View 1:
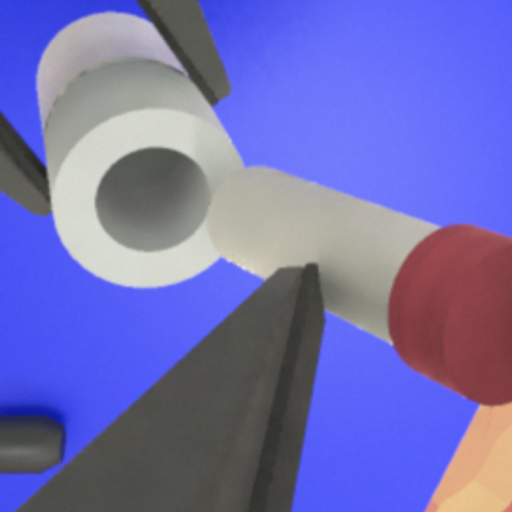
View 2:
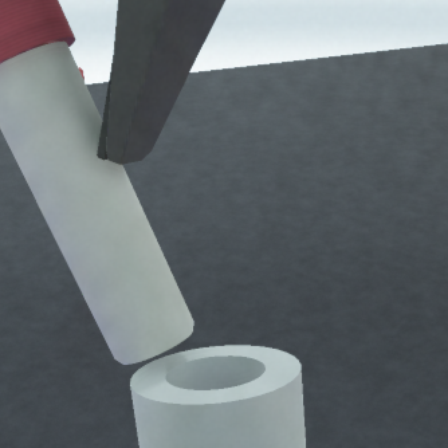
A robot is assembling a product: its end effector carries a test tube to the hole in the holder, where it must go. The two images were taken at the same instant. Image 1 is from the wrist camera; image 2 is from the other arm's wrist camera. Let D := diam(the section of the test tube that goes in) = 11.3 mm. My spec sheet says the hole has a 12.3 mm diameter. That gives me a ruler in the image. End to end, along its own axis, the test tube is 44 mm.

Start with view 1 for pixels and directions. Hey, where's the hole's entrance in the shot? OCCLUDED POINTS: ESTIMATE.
(153, 200)

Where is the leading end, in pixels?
(249, 214)

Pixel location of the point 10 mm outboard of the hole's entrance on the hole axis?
(166, 235)

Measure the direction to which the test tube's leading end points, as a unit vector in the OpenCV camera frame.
[-0.61, -0.15, 0.78]

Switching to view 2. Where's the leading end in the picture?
(157, 346)

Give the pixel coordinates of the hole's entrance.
(215, 372)

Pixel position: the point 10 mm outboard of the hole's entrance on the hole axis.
(207, 291)

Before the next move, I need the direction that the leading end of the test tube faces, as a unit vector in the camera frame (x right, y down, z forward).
[0.39, 0.87, 0.30]

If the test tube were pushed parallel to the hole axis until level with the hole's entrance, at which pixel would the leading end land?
(158, 358)

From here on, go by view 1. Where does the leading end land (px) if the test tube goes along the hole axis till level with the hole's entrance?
(246, 208)

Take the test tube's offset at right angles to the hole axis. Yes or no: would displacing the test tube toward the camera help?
Yes

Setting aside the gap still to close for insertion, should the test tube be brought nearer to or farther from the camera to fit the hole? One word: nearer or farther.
nearer

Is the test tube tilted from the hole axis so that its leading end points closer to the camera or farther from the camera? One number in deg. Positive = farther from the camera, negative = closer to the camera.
1

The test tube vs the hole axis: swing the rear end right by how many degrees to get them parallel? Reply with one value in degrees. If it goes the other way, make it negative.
-18

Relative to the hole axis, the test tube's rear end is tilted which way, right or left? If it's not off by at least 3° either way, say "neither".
right

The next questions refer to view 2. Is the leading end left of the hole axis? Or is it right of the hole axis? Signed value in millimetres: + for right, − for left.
-7

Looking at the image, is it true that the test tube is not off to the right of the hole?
Yes

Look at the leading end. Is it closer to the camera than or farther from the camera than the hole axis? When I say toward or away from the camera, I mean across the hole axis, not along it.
farther

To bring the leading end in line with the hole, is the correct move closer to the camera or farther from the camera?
closer
